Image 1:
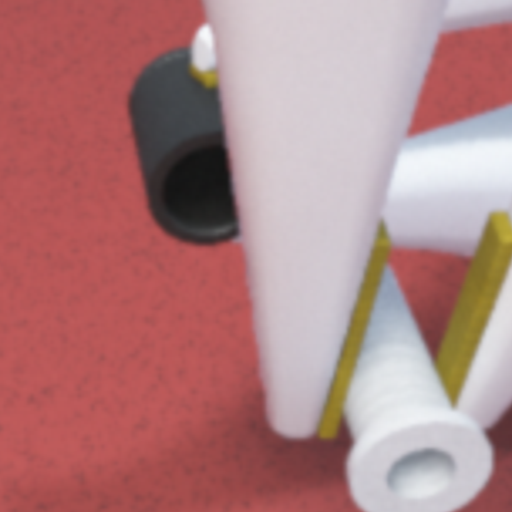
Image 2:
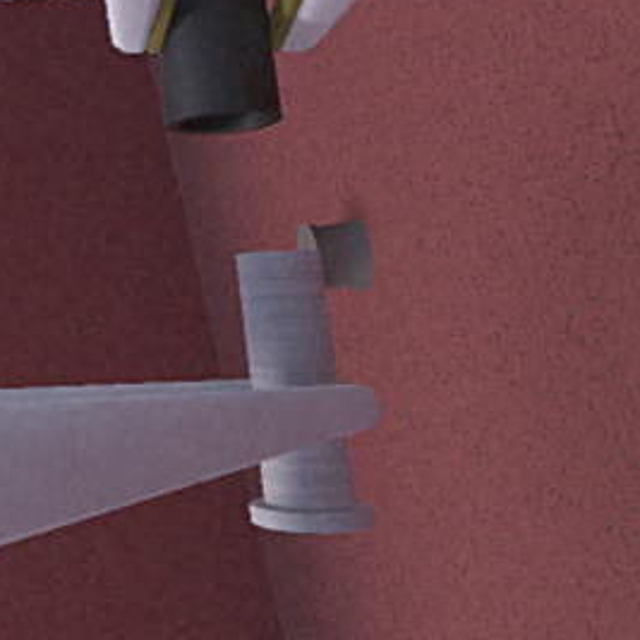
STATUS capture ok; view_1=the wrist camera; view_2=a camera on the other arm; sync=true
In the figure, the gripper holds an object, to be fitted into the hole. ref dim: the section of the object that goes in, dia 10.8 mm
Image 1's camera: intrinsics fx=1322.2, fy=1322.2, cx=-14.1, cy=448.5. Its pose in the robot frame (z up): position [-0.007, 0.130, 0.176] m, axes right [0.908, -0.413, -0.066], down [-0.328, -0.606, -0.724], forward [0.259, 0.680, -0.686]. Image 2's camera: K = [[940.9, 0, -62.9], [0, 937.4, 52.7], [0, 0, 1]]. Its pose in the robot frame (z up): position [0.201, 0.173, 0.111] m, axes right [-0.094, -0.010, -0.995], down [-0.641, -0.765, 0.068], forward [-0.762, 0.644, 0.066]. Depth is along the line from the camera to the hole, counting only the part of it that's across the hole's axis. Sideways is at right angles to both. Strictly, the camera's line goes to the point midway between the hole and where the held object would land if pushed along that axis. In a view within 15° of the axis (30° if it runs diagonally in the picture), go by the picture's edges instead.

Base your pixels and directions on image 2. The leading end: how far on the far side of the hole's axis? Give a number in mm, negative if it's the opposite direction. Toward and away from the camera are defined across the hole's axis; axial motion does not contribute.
-12.8

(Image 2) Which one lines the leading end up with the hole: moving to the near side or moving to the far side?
far side

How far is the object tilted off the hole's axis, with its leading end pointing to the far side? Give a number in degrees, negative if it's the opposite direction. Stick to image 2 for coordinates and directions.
0.0

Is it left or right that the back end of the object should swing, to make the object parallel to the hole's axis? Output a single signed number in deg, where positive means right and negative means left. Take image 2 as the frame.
0.0
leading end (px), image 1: (349, 288)
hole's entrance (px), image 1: (212, 190)
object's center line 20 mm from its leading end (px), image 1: (389, 392)
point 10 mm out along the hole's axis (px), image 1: (223, 231)
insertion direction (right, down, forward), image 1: [-0.02, -0.67, 0.74]
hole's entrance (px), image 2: (223, 123)
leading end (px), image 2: (277, 253)
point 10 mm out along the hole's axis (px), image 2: (231, 186)
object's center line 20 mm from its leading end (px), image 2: (297, 410)
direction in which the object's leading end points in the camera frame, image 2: [-0.03, -0.96, 0.29]
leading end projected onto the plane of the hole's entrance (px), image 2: (257, 101)
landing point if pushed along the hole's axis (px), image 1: (313, 196)
